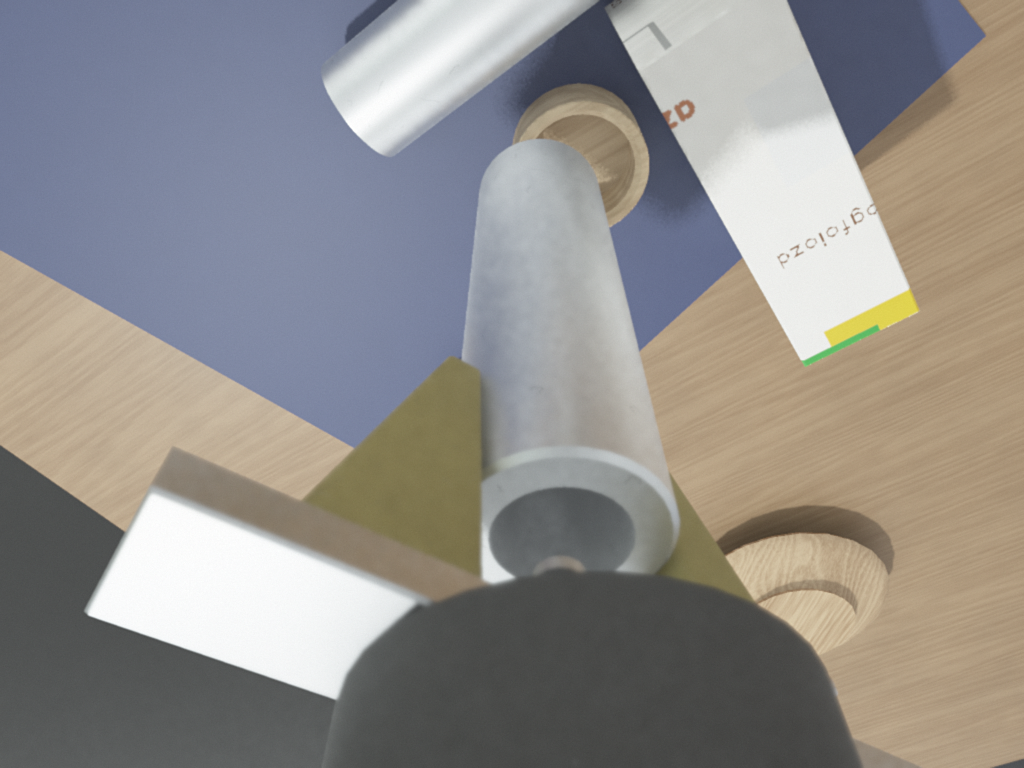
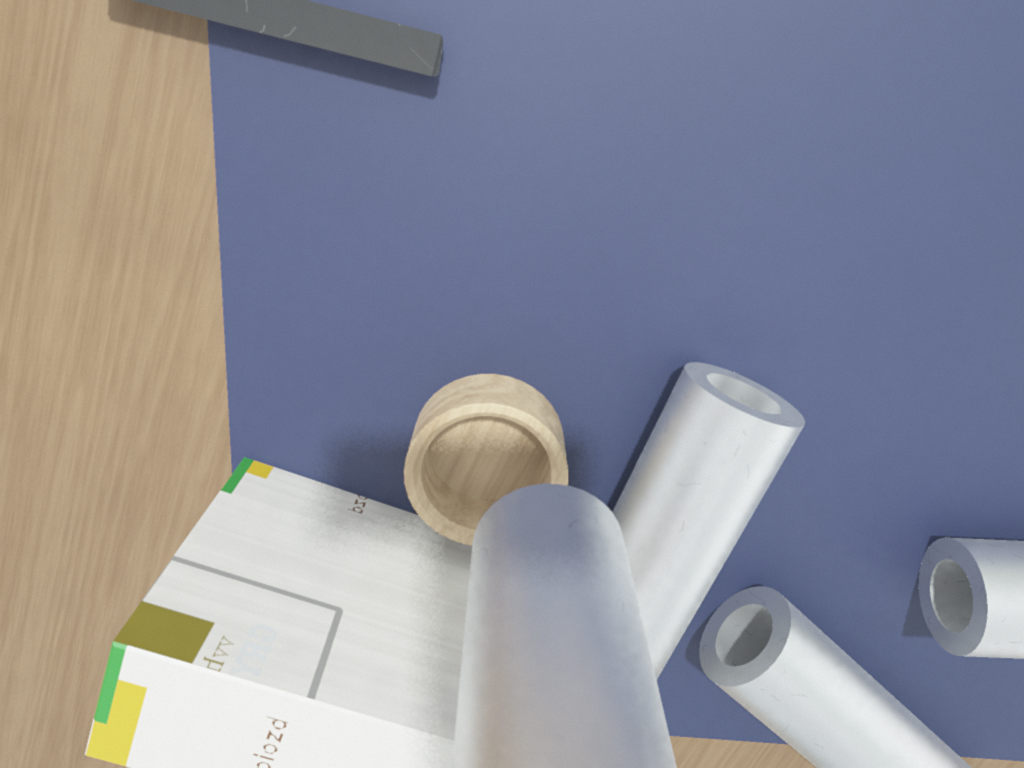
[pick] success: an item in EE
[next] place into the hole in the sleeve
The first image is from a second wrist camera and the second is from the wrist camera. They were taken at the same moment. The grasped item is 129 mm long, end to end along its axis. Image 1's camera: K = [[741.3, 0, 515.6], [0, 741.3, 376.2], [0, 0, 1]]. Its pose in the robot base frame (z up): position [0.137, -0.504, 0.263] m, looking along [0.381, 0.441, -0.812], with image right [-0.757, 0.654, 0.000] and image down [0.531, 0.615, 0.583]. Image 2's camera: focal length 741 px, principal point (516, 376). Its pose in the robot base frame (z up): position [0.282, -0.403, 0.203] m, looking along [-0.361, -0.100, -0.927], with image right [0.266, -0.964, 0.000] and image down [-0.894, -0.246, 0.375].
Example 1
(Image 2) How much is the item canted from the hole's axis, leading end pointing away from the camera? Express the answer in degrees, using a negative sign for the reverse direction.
0
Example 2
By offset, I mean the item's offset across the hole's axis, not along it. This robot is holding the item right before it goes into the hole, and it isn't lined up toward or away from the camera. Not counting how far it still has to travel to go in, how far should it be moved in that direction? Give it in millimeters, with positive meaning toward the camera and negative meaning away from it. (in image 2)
-3.3 mm
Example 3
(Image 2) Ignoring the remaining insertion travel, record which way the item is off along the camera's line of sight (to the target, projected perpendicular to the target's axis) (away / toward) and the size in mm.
Toward, 3.3 mm
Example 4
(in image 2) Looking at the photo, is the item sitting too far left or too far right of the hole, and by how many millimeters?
Too far right, 15.7 mm
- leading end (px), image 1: (539, 198)
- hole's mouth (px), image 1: (580, 172)
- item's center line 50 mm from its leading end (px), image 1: (544, 282)
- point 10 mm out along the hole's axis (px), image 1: (582, 183)
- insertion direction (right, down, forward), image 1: [0.00, -0.58, 0.81]
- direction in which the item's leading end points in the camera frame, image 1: [0.00, -0.58, 0.81]
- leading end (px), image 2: (548, 549)
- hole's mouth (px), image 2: (486, 478)
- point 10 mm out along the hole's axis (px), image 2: (484, 497)
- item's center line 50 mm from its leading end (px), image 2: (559, 725)
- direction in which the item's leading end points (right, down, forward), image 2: [0.00, -0.37, 0.93]
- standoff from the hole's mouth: 38.0 mm
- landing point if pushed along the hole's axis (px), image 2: (542, 468)
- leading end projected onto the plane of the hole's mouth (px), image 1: (536, 154)
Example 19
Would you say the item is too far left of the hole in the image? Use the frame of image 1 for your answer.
Yes
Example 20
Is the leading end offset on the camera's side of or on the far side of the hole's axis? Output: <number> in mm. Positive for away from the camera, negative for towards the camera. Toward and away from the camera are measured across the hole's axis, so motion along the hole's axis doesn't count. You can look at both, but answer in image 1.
-8.4
